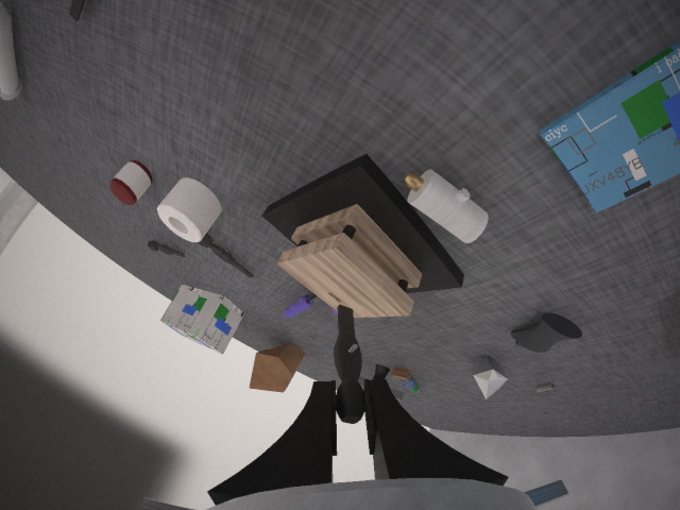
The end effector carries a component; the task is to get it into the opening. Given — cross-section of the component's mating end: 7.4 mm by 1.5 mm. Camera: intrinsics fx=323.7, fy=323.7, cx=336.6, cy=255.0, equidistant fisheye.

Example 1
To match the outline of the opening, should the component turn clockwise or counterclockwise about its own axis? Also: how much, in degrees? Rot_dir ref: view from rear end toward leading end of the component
Can't tell exactly from this view: probably between 42° clockwise and 10° clockwise. I'd look again from closer, or from another side.

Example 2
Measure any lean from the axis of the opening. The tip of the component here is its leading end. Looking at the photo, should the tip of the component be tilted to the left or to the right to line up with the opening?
To the right.

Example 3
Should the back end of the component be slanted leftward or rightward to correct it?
It should be slanted leftward.

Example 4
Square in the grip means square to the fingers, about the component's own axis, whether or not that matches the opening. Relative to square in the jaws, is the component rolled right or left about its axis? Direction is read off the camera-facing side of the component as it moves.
right

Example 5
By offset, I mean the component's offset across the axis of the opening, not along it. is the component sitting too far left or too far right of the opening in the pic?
too far right

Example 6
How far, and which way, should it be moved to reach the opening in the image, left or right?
7 mm left

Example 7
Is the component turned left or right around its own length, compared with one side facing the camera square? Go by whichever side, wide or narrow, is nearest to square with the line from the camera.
right

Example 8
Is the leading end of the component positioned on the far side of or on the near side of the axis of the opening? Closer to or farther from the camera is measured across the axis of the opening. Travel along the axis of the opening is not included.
near side

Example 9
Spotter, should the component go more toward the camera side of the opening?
No

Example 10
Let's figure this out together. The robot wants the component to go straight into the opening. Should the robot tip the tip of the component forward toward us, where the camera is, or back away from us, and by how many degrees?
Forward toward us, 29 degrees.

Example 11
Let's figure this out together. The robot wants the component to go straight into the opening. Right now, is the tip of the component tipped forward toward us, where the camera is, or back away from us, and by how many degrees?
Back away from us, 29 degrees.
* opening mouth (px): (334, 297)
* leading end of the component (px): (345, 307)
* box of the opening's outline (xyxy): [327, 292, 342, 301]
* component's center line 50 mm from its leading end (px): (350, 399)
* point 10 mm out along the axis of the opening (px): (327, 314)
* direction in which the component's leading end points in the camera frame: [-0.02, -0.55, 0.84]
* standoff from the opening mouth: 6 mm
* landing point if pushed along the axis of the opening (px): (349, 296)
